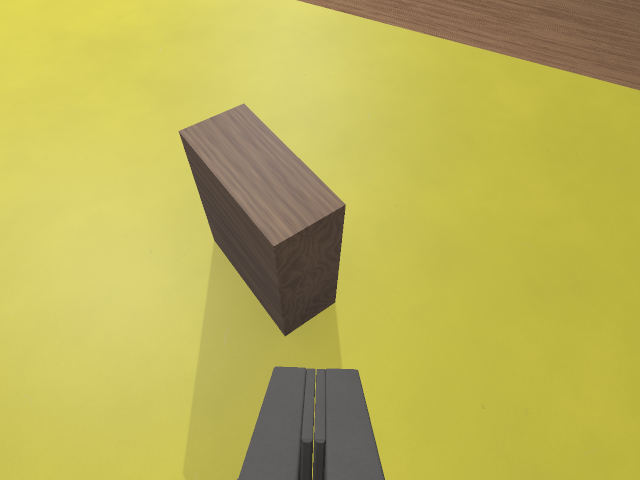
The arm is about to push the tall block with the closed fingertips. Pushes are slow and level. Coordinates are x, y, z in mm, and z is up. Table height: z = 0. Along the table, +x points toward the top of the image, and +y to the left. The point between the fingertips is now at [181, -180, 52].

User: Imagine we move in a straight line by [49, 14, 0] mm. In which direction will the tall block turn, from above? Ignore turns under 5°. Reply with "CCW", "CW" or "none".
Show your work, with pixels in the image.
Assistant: The push goes from [315, 397] to [276, 248].
In the image, it goes mostly up.
The center of mass is at [265, 226]. Projected to the push's height, it's at [261, 197].
The push's line passes through the center of mass.
Pushing up, through the center of mass, slides it with almost no turn.
Answer: none
